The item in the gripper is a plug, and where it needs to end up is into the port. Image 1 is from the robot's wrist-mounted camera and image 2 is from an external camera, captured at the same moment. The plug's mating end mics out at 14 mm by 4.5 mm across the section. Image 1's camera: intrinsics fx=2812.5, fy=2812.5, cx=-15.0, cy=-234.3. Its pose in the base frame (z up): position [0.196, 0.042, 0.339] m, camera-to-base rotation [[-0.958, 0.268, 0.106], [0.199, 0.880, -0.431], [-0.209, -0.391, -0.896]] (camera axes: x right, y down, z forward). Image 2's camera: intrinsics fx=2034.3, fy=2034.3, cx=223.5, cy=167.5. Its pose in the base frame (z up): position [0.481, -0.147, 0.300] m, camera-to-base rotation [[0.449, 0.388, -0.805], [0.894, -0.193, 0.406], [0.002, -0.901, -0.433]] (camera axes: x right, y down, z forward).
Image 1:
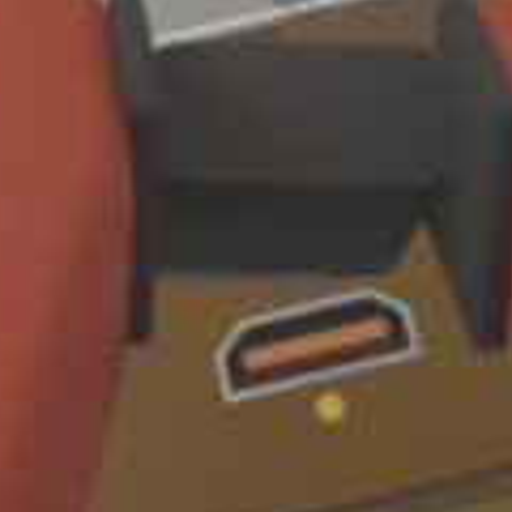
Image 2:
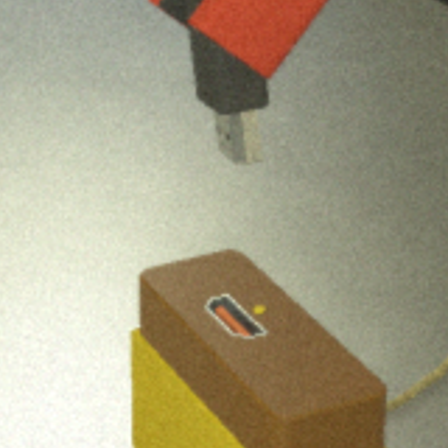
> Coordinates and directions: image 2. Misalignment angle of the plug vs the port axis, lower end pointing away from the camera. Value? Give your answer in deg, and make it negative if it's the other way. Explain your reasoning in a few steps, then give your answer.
Lower end at (239, 155)
10 mm back along its center line: (232, 97)
If it were straight, that would be at (239, 101)
The difference has a component of 5.2 px further from the camera
At about 2.43 px/mm, that's 5.2 / 2.43 = 2.1 mm
Its top leans asin(2.1 / 10) = 12° that way, so its lower end points nearer to the camera
Answer: -12
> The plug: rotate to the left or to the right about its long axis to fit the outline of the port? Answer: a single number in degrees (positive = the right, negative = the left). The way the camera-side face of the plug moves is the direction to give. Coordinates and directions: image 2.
12
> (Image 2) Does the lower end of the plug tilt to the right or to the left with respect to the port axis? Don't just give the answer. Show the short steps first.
Lower end at (239, 155)
10 mm back along its center line: (232, 97)
If it were straight, that would be at (239, 101)
The difference has a component of 7.3 px to the left
At about 6.05 px/mm, that's 7.3 / 6.05 = 1.2 mm
Its top leans asin(1.2 / 10) = 7° that way, so its lower end points to the right
Answer: right
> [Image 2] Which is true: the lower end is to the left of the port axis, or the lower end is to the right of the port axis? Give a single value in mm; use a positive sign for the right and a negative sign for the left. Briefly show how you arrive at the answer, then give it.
Lower end at (239, 155), port at (232, 317)
Gap along the axis ≈ 31.7 mm
Pushed straight in, it lands at (238, 320)
Its miss has a component of 5.2 px to the right
Scale that way ≈ 5.75 px/mm
Offset = 5.2 / 5.75 = 0.9 mm
Answer: 0.9
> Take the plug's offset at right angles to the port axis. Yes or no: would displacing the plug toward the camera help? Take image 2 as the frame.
No
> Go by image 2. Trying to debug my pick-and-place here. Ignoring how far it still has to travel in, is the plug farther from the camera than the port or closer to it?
Closer
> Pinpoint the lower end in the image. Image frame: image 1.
(244, 252)
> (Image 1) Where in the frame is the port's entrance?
(314, 341)
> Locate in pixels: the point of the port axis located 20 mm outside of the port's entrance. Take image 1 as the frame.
(284, 282)
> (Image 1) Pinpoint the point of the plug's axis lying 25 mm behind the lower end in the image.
(293, 125)
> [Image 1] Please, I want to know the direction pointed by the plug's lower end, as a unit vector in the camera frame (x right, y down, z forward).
[-0.03, 0.45, 0.89]
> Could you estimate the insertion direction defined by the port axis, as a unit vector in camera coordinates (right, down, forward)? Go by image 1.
[0.21, 0.39, 0.90]
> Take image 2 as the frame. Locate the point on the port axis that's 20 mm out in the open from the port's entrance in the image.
(233, 215)
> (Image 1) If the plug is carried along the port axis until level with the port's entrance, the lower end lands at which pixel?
(296, 349)
